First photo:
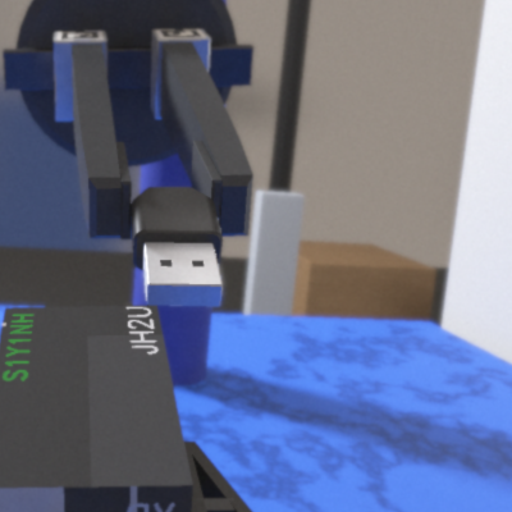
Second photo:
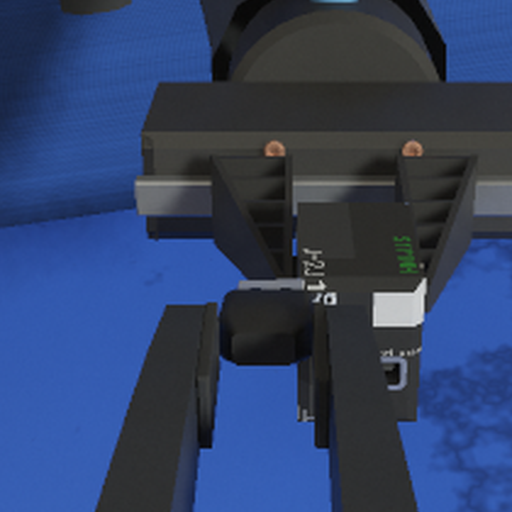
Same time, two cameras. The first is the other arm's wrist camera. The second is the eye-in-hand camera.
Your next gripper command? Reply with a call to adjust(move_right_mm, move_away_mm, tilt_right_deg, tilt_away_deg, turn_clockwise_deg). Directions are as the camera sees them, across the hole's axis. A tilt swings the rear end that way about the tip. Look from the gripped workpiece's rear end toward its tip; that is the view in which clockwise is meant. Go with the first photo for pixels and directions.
adjust(-20.1, 16.5, -3, 8, 1)
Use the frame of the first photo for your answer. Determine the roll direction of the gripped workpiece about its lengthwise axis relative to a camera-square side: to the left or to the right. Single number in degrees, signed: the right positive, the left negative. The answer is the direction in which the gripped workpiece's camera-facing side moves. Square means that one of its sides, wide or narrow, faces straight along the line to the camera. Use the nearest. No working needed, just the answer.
11
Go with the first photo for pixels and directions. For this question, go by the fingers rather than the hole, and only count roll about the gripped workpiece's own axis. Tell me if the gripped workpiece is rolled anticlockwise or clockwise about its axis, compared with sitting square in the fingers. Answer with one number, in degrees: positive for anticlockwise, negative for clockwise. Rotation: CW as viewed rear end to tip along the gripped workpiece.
1
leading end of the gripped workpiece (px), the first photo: [184, 295]
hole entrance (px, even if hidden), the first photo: [73, 399]
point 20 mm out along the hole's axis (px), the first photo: [73, 333]
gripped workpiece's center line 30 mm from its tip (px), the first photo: [169, 199]
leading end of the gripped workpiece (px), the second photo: [272, 291]
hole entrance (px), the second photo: [368, 373]
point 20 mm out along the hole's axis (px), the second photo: [375, 430]
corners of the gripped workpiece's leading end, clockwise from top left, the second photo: [238, 279], [304, 279], [305, 302], [239, 303]
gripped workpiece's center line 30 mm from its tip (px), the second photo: [263, 348]
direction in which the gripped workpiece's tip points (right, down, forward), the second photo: [0.03, -0.36, 0.93]
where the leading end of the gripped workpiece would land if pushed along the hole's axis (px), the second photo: [272, 286]
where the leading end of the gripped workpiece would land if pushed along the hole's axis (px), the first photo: [186, 302]
